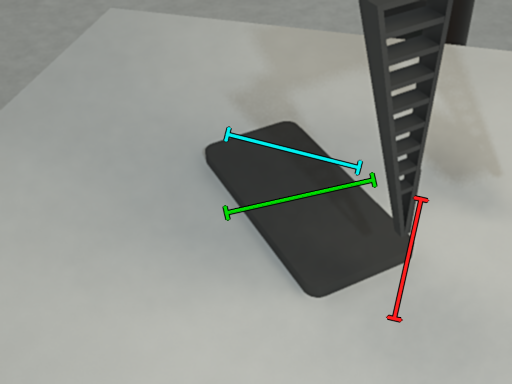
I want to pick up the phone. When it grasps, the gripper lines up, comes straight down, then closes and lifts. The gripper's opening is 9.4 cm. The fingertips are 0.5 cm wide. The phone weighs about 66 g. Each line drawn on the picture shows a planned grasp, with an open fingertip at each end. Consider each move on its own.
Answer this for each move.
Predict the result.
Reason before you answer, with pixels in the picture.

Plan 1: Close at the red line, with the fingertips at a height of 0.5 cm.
Open fingertips: [394, 318] and [421, 199]
Way in: clear.
The fingers overlap it by 0.3 cm from their tips.
They only catch its edge, so the first finger pushes it aside.
Answer: A finger catches its edge, and pushes it aside.

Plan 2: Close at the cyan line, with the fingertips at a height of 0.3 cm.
Open fingertips: [227, 134] and [358, 167]
Way in: clear.
The fingers overlap it by 0.6 cm from their tips.
They meet a corner or a slope.
That's too steep for friction to hold.
Answer: It slips out as the fingers close.
